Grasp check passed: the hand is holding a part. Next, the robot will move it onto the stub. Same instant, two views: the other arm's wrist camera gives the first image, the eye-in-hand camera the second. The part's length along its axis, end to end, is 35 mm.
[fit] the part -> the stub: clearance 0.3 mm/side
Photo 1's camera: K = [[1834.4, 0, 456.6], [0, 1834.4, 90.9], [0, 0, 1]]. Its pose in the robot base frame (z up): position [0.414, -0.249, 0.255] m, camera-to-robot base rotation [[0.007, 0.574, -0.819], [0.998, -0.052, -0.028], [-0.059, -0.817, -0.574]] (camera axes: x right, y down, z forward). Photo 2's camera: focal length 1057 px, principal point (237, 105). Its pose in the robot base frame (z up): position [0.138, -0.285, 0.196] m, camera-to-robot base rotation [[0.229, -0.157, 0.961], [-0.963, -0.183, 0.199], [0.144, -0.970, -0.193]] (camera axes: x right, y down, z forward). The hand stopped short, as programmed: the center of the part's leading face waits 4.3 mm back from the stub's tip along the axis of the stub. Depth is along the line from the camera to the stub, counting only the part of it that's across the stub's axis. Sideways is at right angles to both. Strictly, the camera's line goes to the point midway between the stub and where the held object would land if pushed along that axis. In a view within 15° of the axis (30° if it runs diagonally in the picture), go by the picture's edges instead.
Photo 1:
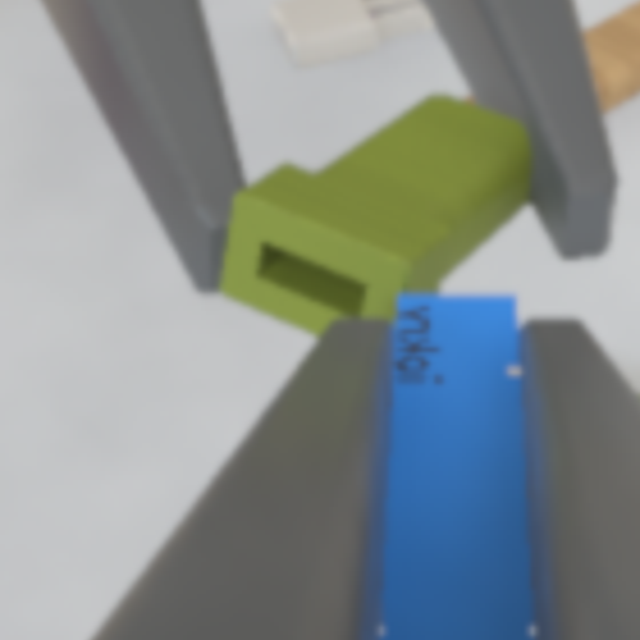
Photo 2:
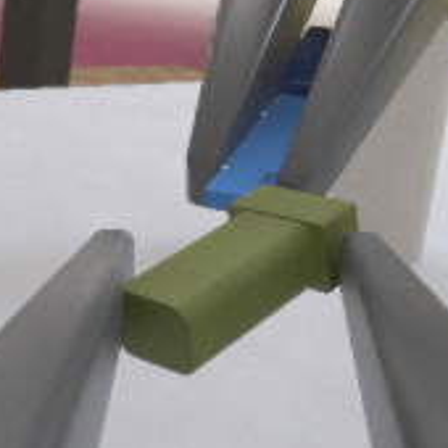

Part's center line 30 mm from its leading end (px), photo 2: (175, 315)
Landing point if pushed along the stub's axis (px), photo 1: (307, 308)
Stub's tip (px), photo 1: (457, 310)
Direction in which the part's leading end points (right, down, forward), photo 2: [0.64, -0.32, 0.70]
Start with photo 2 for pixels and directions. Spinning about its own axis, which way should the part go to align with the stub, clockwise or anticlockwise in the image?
It should go clockwise.
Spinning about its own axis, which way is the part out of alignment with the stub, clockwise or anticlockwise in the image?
It's out anticlockwise.
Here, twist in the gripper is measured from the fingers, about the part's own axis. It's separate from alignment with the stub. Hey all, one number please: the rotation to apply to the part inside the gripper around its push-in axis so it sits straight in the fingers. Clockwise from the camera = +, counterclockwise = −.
10°
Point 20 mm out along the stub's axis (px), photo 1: (457, 190)
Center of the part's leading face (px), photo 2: (311, 225)
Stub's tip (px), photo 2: (235, 203)
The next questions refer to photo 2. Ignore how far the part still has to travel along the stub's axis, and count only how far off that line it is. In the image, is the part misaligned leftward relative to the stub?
No
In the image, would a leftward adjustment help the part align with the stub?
Yes
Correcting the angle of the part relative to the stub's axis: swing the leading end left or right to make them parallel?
Left
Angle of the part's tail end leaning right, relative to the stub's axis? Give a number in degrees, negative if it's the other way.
-20
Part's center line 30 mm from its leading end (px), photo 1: (457, 166)
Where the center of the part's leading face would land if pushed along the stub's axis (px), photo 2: (316, 214)
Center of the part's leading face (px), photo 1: (310, 280)
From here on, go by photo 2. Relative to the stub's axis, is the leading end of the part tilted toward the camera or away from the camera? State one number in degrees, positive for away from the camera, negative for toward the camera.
-18
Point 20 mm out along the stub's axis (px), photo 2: (200, 255)
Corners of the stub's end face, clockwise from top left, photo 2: (204, 189), (267, 198), (266, 217), (204, 208)
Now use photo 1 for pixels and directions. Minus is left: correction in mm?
12.9 mm
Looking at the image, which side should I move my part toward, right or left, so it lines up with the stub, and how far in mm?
Right, 12.9 mm
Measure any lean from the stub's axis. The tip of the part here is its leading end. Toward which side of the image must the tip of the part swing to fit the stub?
Right
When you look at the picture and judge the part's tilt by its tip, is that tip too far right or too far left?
The tip is too far left.
